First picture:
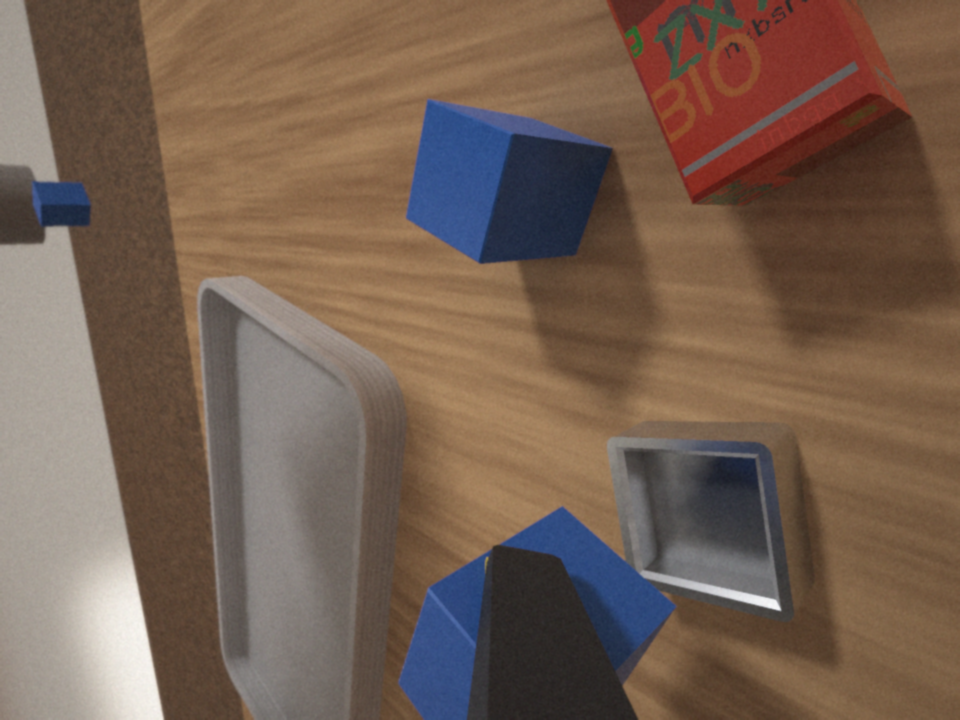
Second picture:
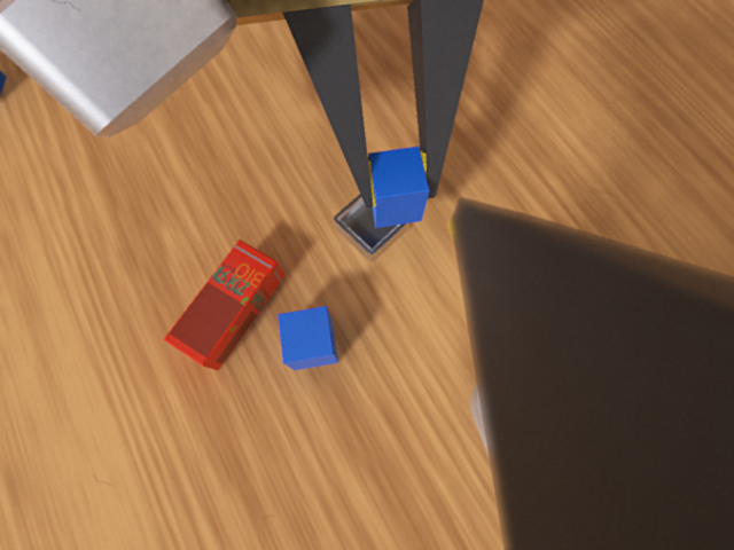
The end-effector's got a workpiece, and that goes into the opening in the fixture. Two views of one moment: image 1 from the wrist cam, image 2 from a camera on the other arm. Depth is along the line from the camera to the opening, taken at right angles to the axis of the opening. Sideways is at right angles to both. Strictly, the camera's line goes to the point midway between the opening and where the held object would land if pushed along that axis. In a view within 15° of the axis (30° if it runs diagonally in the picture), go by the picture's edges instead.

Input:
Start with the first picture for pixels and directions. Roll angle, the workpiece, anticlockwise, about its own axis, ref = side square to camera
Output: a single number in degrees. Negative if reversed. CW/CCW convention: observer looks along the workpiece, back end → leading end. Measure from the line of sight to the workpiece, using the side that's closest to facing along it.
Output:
+14
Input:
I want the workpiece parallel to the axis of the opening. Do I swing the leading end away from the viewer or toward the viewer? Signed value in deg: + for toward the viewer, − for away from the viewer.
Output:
0
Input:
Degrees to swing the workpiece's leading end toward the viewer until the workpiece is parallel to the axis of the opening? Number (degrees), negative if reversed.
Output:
0
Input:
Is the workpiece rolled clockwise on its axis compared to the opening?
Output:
Yes
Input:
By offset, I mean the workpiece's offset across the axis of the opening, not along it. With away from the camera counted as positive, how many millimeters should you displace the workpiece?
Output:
-8 mm
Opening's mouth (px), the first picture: [691, 521]
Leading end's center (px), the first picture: [591, 596]
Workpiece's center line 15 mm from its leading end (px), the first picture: [505, 669]
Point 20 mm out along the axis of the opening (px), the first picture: [603, 598]
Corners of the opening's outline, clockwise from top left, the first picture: [620, 452], [752, 459], [773, 603], [640, 572]
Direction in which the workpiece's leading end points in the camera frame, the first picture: [0.70, -0.19, 0.69]
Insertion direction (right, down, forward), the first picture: [0.70, -0.19, 0.69]
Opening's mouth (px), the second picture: [371, 218]
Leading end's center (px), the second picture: [394, 204]
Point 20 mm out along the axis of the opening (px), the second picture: [371, 191]
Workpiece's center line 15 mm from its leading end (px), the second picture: [397, 181]
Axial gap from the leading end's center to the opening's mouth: 14 mm
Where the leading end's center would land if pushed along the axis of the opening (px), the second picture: [392, 221]
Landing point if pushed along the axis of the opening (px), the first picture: [649, 547]
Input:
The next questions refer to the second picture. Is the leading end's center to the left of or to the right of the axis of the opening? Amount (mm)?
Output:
8 mm right
